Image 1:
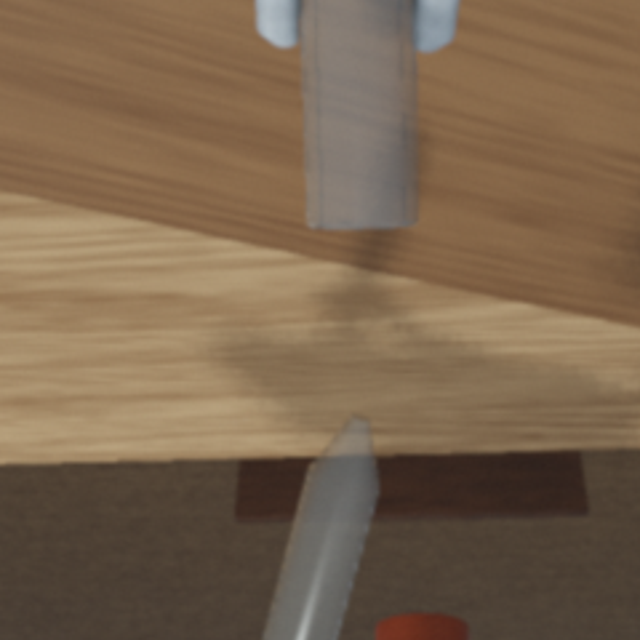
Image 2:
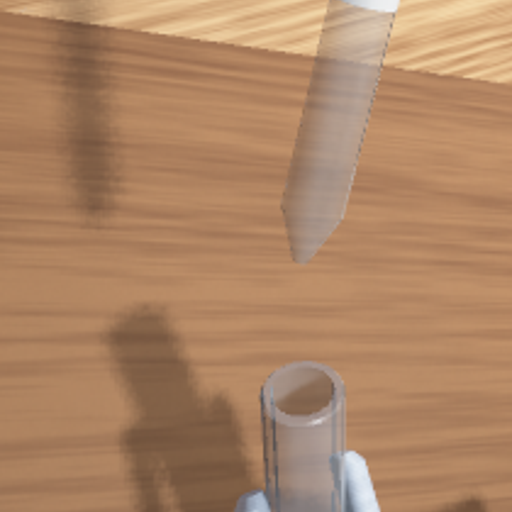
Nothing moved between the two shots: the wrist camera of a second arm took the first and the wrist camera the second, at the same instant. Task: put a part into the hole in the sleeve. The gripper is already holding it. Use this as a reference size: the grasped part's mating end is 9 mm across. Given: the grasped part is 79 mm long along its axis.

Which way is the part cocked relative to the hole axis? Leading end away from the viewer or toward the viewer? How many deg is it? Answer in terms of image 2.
toward, 9 degrees

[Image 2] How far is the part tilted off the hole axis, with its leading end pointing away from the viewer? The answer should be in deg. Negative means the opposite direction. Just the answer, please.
-9

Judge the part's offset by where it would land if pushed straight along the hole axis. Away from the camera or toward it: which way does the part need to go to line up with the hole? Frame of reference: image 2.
toward

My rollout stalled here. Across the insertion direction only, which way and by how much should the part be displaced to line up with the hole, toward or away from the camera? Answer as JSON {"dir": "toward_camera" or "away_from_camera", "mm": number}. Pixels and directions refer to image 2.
{"dir": "toward_camera", "mm": 1.6}
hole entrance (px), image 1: (363, 225)
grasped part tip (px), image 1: (361, 417)
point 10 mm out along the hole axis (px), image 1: (365, 309)
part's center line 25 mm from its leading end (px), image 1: (310, 599)
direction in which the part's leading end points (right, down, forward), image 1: [0.26, -0.95, -0.17]
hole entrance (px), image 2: (302, 390)
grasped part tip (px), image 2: (300, 260)
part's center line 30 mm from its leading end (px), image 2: (348, 65)
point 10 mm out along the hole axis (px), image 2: (301, 341)
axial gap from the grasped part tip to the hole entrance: 23.7 mm
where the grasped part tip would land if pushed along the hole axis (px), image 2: (303, 382)
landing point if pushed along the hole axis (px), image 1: (356, 224)
